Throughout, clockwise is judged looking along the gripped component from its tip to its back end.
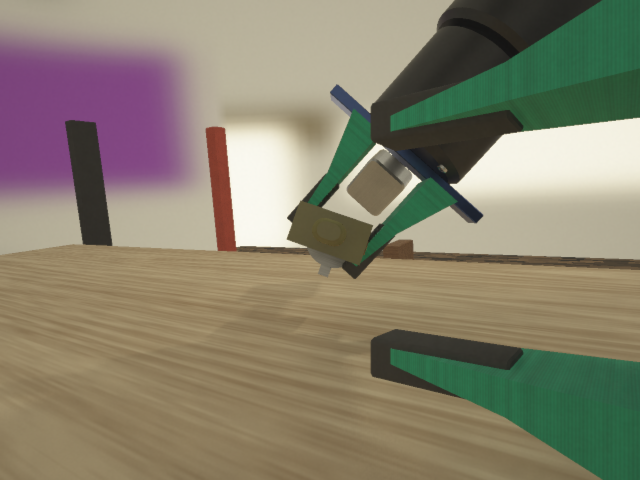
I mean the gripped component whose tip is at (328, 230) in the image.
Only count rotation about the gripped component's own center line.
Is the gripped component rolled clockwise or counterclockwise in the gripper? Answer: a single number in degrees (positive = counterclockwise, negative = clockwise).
+23
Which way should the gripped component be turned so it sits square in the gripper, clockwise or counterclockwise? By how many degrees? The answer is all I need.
Clockwise, 23°
